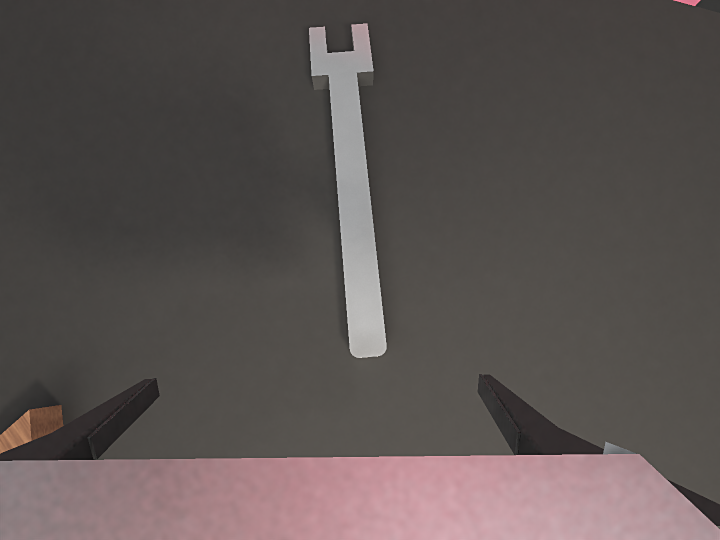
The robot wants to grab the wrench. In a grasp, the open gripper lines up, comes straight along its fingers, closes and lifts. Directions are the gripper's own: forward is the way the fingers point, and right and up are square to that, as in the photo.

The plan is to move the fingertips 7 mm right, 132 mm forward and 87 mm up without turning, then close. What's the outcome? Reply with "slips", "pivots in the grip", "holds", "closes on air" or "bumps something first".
closes on air

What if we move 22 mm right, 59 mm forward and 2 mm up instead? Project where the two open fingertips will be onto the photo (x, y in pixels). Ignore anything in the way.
(277, 310) and (478, 307)

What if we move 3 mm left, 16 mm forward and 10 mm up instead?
(173, 335) and (455, 331)
